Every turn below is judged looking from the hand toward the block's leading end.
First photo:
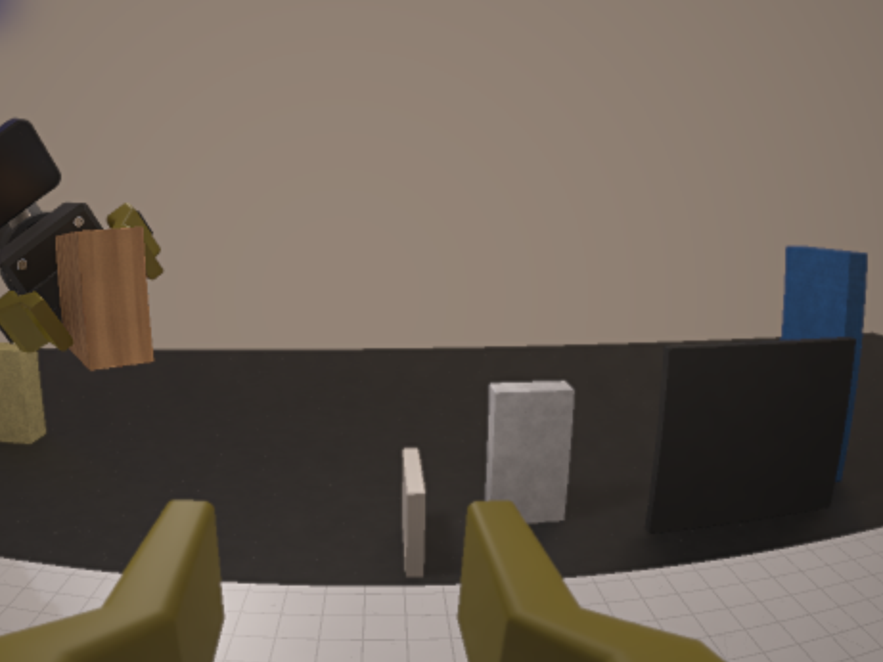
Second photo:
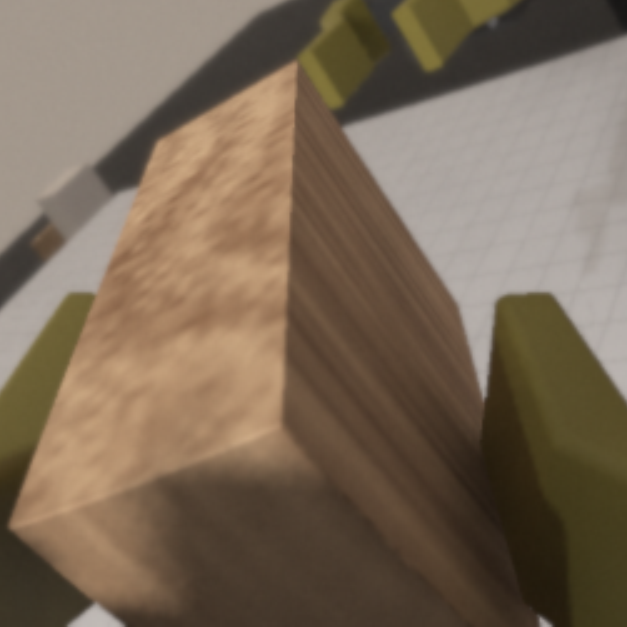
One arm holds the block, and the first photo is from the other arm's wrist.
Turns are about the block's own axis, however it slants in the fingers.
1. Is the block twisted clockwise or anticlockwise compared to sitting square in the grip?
Anticlockwise
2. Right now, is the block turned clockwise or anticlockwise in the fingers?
Anticlockwise
